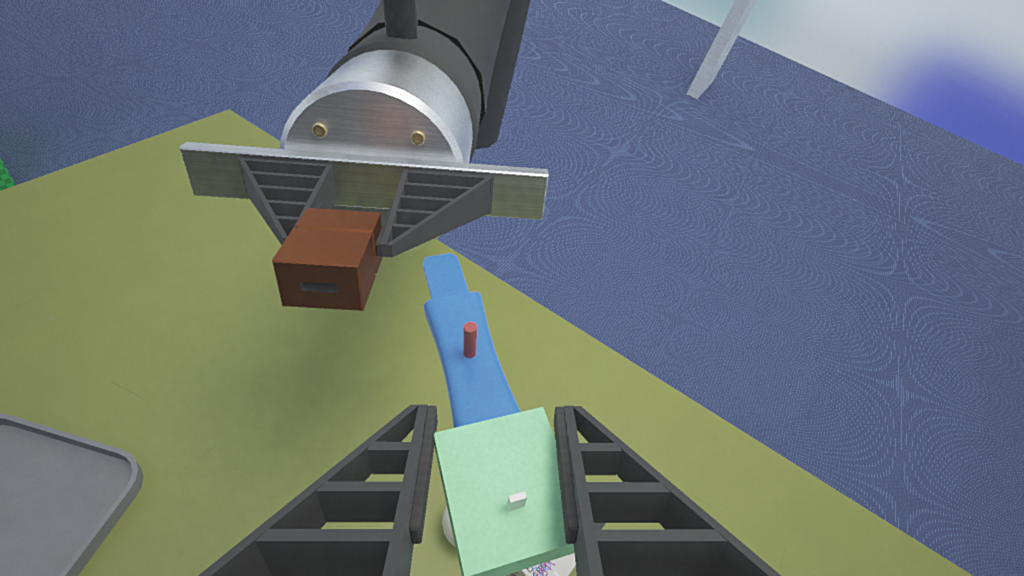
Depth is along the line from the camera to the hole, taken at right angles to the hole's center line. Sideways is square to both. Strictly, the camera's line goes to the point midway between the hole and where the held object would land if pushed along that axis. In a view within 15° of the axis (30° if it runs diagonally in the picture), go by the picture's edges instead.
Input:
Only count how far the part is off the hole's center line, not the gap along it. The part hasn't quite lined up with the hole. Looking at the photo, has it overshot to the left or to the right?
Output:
It has overshot to the right.
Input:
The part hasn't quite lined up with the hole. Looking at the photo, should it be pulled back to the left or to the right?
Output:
It should be pulled back to the left.
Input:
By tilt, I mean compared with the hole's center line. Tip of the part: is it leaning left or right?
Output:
Left.
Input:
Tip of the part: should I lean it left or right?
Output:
Right.
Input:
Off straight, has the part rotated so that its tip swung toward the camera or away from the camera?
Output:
Toward the camera
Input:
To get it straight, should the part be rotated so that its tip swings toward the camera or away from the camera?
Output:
Away from the camera
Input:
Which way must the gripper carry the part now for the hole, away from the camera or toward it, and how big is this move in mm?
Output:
Away from the camera, 24 mm.
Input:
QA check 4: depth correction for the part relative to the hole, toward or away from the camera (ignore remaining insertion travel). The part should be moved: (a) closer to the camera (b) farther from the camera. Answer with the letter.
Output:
b
